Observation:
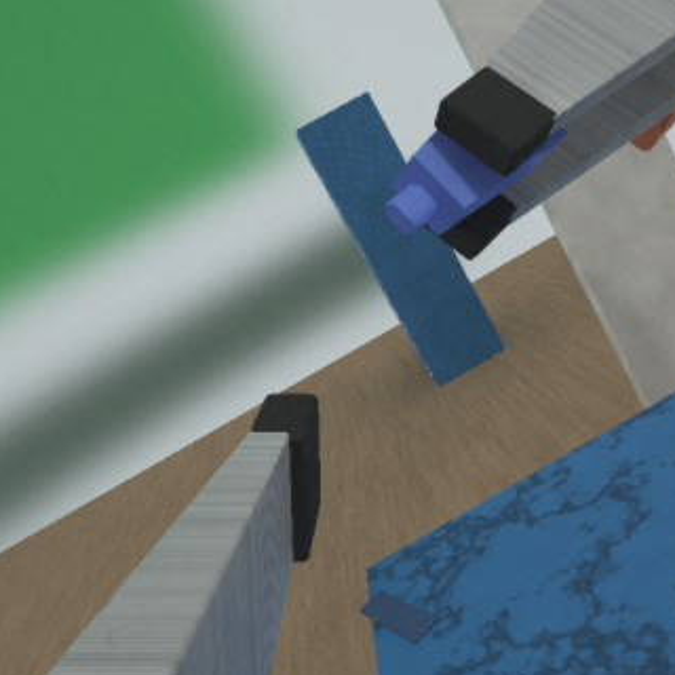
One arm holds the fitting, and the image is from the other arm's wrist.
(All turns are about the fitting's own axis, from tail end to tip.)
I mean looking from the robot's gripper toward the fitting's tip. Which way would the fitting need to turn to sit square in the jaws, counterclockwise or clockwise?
Clockwise

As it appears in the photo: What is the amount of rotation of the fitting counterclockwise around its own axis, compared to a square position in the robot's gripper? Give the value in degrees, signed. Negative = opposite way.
-15

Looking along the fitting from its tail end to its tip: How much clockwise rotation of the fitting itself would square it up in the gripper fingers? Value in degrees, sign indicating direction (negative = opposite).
15
